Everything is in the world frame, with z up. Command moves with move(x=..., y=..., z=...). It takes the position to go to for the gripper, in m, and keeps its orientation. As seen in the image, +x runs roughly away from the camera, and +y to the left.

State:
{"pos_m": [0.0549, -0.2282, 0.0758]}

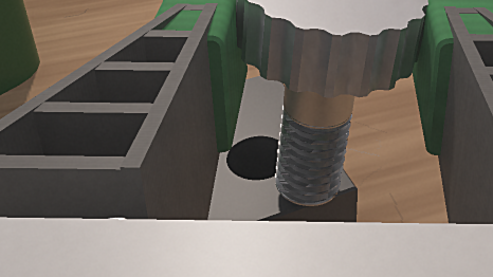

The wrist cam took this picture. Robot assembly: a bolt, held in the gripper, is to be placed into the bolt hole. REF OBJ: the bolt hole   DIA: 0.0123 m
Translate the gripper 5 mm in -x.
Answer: move(x=0.0499, y=-0.2282, z=0.0758)

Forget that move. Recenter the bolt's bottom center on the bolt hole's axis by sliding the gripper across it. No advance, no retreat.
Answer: move(x=0.0630, y=-0.2181, z=0.0758)
